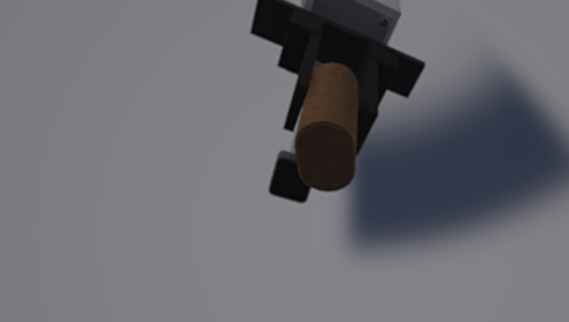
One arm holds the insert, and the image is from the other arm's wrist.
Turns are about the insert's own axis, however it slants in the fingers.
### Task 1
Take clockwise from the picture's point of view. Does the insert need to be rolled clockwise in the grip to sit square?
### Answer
yes
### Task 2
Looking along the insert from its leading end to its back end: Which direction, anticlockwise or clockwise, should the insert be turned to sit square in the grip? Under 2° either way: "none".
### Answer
clockwise
